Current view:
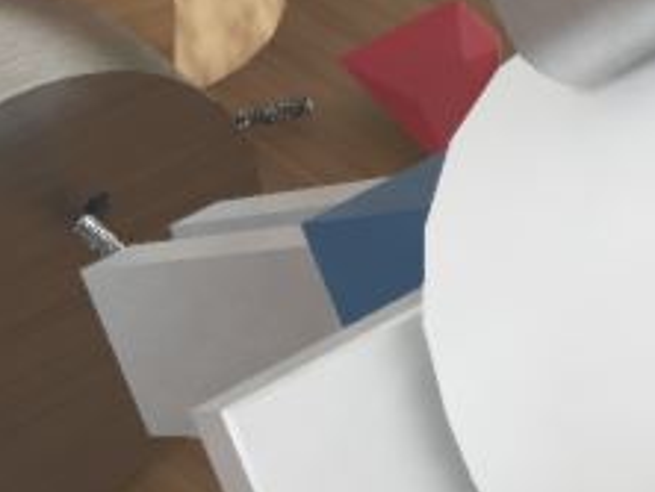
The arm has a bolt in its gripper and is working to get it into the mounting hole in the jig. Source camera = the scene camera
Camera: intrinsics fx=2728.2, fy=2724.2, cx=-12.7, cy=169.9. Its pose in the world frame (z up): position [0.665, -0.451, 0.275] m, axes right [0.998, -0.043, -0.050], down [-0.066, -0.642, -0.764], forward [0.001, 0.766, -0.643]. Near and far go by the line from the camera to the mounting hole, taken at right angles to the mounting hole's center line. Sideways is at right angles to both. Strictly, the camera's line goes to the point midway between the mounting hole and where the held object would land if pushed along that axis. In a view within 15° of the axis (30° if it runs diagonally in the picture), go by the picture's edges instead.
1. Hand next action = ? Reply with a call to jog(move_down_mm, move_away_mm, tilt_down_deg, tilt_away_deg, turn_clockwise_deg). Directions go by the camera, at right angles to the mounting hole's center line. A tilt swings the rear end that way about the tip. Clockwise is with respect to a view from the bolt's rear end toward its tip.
jog(-2.6, 1.2, -1, 1, 0)
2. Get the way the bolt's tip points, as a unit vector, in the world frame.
[-0.50, 0.86, 0.00]
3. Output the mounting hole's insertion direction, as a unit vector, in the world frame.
[-0.52, 0.85, 0.00]
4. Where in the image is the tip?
[84, 224]
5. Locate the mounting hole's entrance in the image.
[98, 208]
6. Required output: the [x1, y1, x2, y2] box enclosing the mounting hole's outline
[83, 192, 113, 223]
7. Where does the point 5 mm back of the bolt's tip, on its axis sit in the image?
[107, 246]
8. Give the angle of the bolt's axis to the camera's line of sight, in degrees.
51
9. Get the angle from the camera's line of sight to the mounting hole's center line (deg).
52
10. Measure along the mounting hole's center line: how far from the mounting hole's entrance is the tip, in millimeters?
1.0 mm
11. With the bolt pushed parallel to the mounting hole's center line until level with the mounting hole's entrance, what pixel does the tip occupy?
[79, 219]
